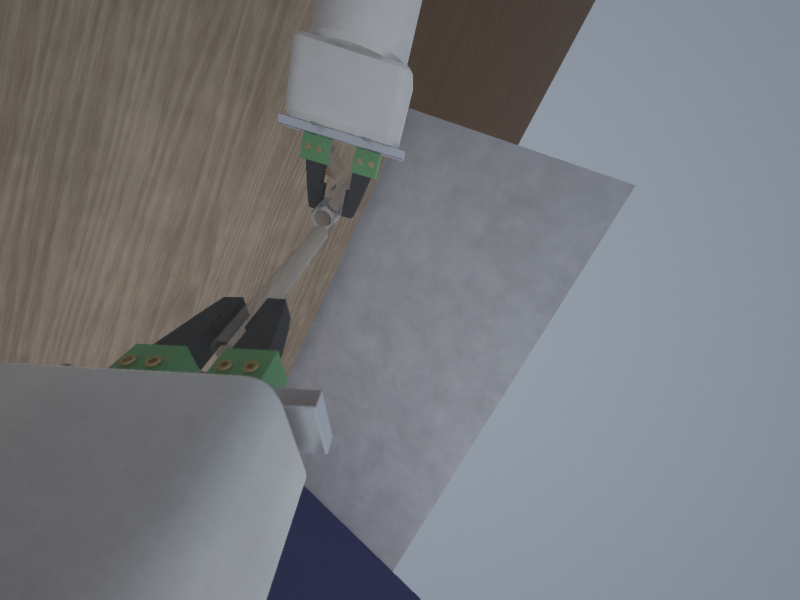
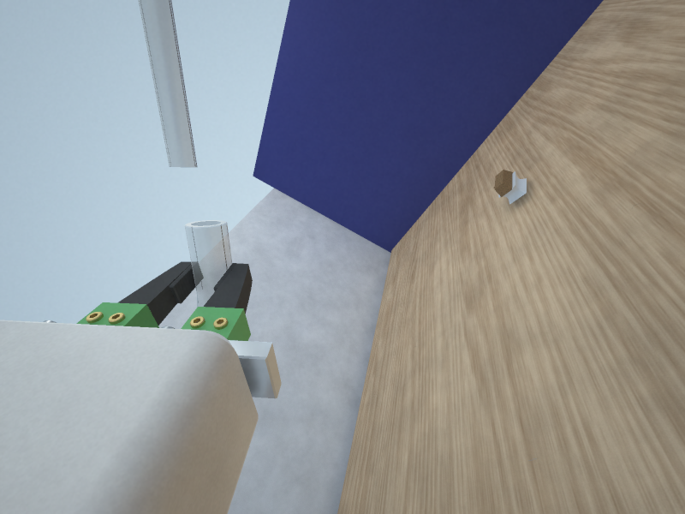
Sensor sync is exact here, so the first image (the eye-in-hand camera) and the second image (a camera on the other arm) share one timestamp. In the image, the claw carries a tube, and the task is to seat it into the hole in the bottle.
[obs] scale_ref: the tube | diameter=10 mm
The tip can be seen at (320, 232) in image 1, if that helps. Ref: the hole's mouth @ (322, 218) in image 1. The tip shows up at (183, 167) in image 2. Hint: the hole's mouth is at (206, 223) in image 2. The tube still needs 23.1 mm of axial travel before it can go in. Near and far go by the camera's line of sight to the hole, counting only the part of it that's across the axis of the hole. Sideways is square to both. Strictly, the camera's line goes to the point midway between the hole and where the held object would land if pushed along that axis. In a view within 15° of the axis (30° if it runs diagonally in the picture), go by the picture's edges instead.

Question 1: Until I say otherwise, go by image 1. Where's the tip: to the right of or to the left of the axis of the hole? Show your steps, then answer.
Tip at (320, 232), hole at (322, 218)
Gap along the axis ≈ 23.1 mm
Pushed straight in, it lands at (330, 219)
Its miss has a component of 7.9 px to the right
Scale that way ≈ 1.41 px/mm
Offset = 7.9 / 1.41 = 5.6 mm
Final answer: Right
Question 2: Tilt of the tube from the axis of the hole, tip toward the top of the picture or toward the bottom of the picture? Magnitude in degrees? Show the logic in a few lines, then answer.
Tip at (320, 232)
50 mm back along its center line: (289, 271)
If it were straight, that would be at (289, 271)
The difference has a component of 0.0 px toward the top of the picture
At about 1.82 px/mm, that's 0.0 / 1.82 = 0.0 mm
Its rear end leans asin(0.0 / 50) = 0° that way
Final answer: 0°
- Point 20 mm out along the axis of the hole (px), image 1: (313, 229)
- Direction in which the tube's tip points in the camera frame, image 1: [0.10, -0.57, 0.81]
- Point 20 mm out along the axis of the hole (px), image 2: (198, 175)
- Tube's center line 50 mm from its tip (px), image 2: (157, 15)
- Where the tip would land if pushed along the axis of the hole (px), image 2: (193, 223)
